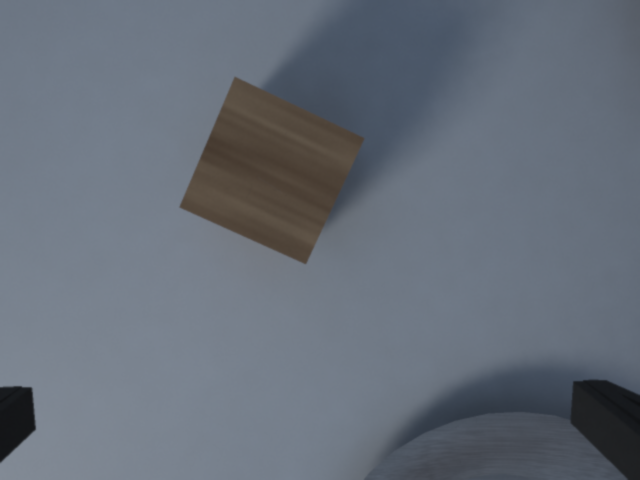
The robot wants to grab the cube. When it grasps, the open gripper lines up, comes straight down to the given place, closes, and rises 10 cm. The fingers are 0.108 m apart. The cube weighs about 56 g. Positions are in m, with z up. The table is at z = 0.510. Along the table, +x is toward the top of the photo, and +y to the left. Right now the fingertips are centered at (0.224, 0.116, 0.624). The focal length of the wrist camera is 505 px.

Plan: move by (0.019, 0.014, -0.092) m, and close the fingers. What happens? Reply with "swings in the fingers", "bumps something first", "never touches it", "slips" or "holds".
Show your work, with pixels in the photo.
Open fingertips: (127, 244) and (414, 242)
Their height above the table: 0.022 m
Way in: clear.
The fingers overlap it by 0.023 m from their tips.
They meet a corner or a slope.
That's too steep for friction to hold.
Answer: slips
